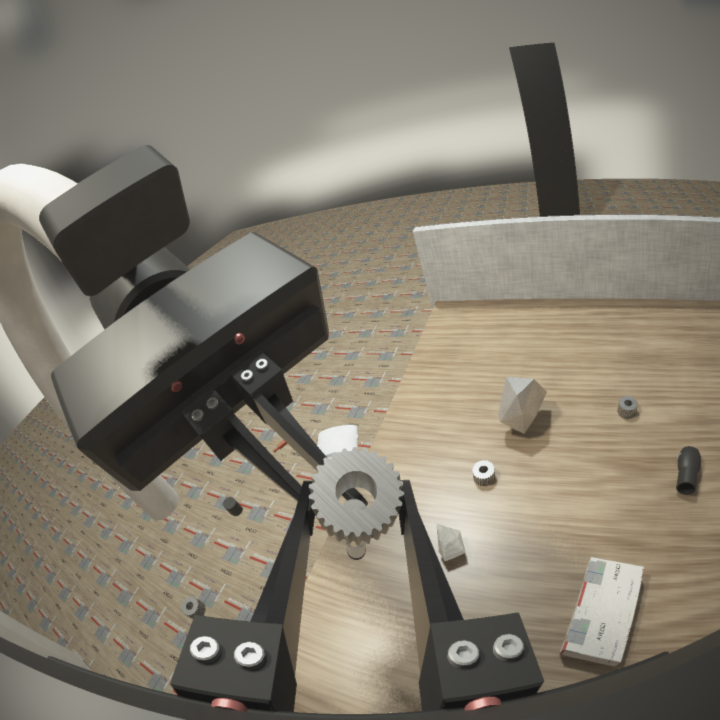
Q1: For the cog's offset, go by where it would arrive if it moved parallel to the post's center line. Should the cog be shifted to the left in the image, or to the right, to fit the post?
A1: It should be shifted to the left.
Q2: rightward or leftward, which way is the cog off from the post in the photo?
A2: rightward
